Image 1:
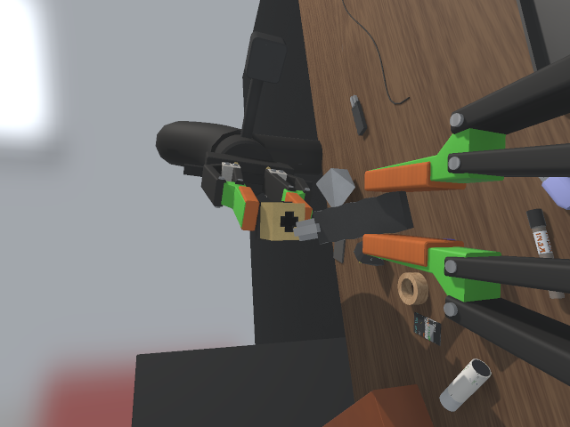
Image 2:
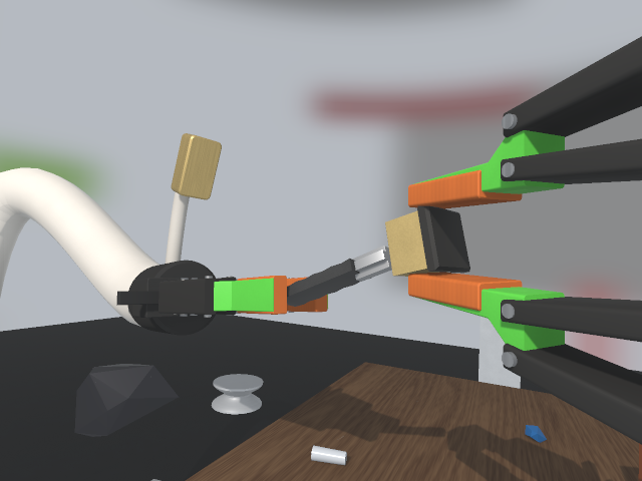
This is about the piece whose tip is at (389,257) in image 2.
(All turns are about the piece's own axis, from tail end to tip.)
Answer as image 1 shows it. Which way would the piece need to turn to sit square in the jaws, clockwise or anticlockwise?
clockwise
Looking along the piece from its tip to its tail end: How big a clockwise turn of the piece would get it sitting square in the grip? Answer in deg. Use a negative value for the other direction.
-7
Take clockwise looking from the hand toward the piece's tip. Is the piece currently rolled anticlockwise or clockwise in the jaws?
anticlockwise
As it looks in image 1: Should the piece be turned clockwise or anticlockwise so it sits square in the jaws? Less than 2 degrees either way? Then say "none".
clockwise
